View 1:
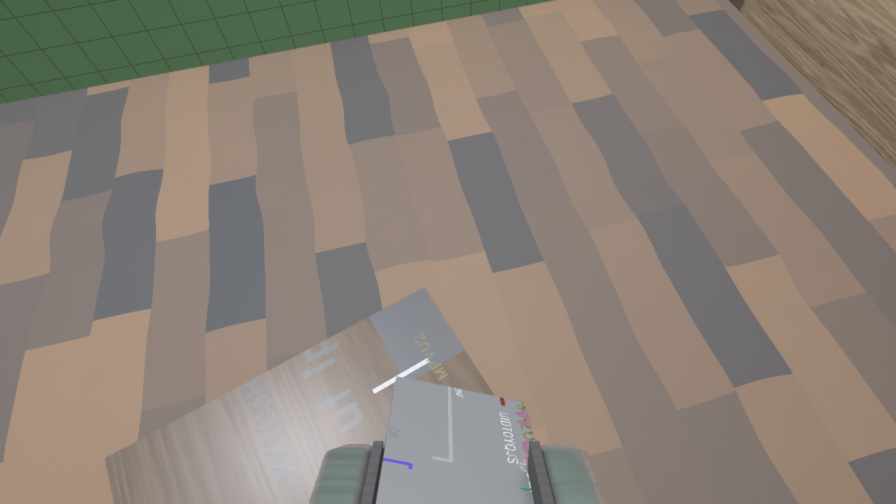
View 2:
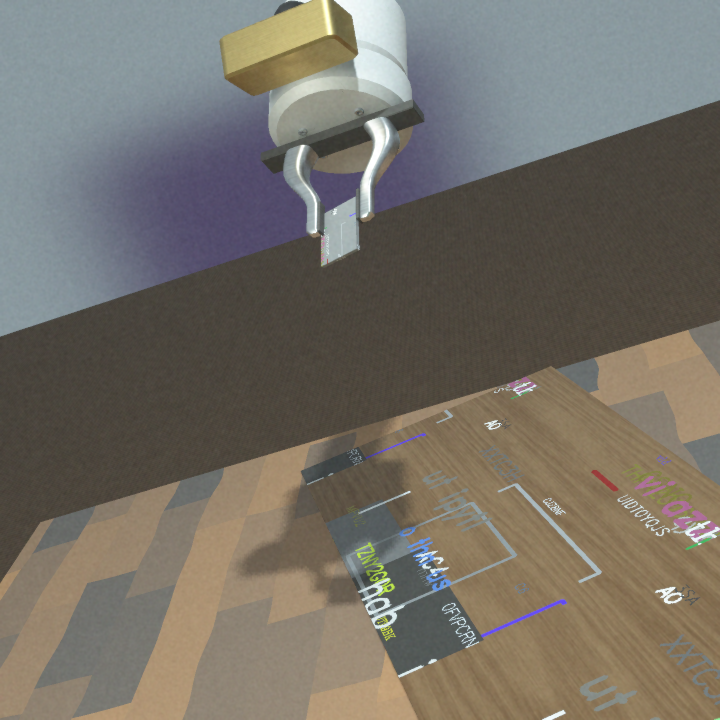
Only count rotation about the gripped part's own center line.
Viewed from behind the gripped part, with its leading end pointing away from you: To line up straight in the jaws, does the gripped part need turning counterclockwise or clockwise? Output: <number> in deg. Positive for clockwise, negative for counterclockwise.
-13
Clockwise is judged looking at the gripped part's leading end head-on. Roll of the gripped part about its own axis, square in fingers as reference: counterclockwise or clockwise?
counterclockwise
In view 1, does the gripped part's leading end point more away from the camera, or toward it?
away
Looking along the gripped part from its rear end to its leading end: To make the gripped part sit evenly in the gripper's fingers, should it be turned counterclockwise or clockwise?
counterclockwise
